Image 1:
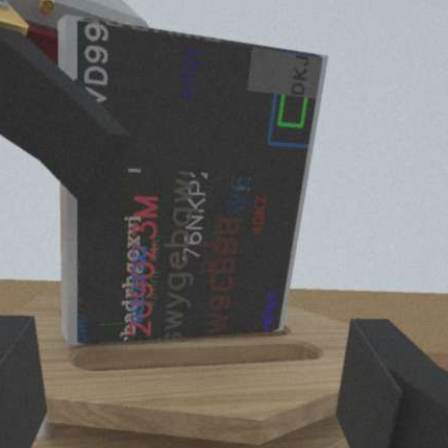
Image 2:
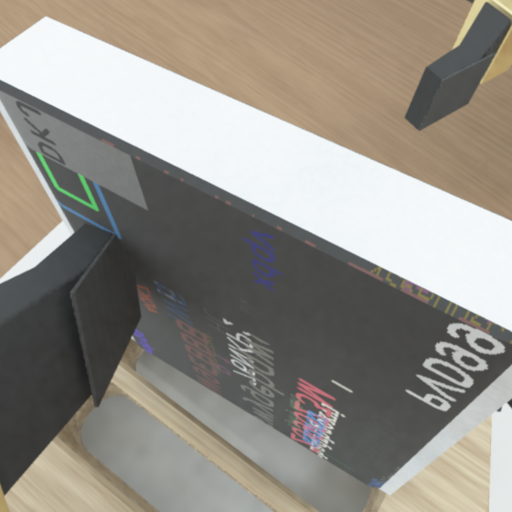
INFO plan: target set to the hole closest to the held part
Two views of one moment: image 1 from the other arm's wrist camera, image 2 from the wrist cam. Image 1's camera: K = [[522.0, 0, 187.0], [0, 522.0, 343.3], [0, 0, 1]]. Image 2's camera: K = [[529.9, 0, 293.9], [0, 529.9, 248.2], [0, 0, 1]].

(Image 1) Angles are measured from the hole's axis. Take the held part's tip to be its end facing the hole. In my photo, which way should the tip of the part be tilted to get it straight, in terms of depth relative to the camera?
Toward the camera
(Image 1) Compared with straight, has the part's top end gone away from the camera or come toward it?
Toward
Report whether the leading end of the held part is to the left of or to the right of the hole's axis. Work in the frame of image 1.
Left
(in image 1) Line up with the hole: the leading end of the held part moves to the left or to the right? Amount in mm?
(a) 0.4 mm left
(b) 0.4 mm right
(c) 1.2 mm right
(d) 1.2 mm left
c
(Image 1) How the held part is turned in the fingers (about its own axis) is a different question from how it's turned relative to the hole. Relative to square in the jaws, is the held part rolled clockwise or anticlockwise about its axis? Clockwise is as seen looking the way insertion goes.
Clockwise
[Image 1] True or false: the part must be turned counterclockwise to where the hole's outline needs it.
False
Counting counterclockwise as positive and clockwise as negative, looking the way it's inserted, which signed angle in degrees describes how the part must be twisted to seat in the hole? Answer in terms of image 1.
-5°
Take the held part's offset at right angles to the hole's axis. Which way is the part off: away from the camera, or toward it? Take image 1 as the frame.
toward
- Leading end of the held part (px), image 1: (178, 330)
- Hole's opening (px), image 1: (182, 329)
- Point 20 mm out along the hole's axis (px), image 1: (185, 278)
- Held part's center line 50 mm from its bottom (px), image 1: (190, 189)
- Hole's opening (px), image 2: (238, 403)
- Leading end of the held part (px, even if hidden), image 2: (262, 388)
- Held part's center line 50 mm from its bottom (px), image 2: (257, 306)
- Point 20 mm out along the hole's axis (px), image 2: (230, 383)
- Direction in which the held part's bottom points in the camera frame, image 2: [-0.03, 0.54, 0.84]
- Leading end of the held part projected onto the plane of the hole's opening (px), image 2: (262, 390)
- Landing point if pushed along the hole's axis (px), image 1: (178, 335)
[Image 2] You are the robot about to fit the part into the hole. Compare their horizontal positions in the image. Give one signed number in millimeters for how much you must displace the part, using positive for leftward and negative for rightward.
+6.4 mm
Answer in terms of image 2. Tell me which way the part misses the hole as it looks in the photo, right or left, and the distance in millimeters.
Right, 6.4 millimeters
